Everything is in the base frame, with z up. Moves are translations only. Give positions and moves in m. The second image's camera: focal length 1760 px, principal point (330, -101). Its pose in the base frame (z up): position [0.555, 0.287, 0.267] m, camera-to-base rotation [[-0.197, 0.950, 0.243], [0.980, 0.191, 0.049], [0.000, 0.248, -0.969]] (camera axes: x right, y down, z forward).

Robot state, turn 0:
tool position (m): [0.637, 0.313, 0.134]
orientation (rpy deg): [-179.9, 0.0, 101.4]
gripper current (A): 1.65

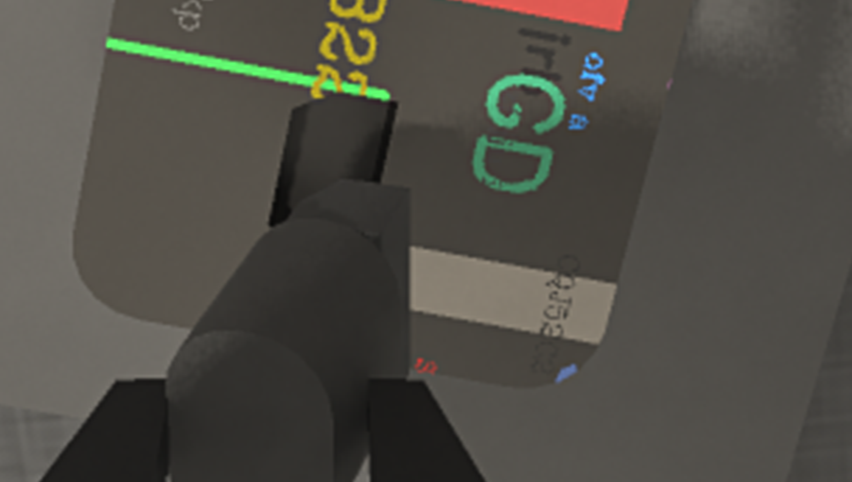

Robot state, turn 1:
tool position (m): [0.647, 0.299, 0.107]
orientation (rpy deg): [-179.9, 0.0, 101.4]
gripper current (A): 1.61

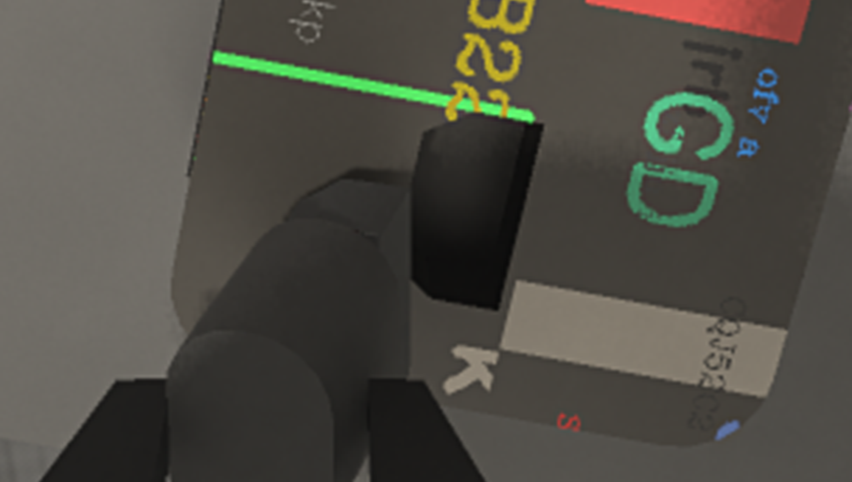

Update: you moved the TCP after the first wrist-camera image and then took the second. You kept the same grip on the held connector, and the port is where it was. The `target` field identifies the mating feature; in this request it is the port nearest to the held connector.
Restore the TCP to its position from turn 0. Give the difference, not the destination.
[-0.010, 0.014, 0.027]
